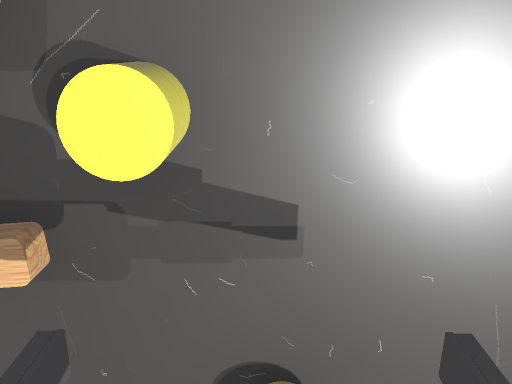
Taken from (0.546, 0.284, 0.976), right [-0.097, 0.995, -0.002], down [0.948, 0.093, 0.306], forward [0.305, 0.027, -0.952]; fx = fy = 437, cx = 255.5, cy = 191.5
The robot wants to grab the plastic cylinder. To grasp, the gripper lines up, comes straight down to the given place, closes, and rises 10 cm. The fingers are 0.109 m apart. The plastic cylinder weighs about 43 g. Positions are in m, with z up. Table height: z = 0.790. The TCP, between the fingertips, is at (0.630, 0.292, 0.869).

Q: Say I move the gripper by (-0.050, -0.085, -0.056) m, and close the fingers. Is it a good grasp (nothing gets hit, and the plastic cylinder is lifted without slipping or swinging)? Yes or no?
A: Yes
